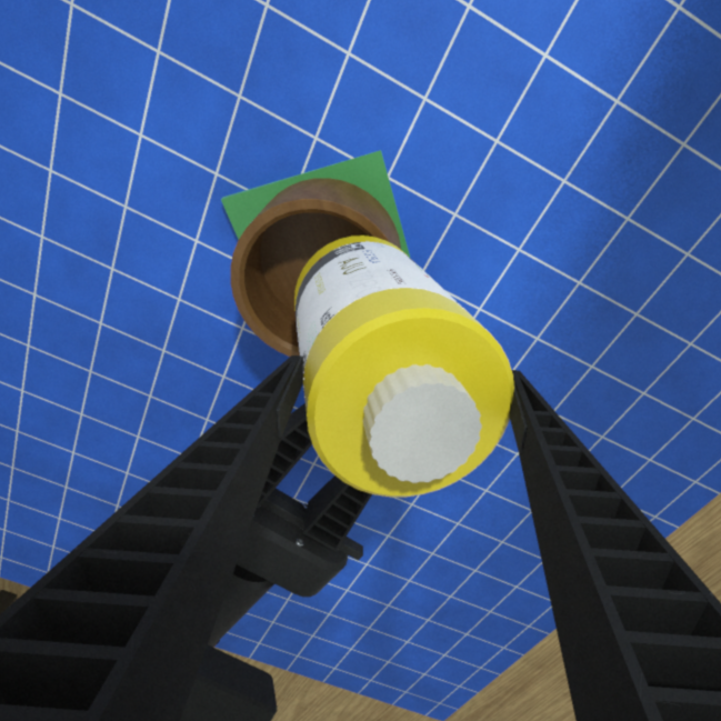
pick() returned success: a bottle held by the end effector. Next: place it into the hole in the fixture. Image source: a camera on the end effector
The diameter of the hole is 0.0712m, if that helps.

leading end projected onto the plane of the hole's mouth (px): [360, 295]
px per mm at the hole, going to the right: 2.1
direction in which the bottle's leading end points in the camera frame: [-0.20, -0.43, 0.88]
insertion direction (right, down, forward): [-0.01, -0.52, 0.85]
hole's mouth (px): [317, 288]
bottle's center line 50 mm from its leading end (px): [377, 337]
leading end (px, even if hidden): [359, 300]
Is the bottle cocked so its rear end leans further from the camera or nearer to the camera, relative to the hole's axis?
nearer
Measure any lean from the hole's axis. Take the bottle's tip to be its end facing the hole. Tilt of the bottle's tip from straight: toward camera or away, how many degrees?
Away, 8°
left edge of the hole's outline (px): [243, 270]
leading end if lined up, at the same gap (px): [315, 293]
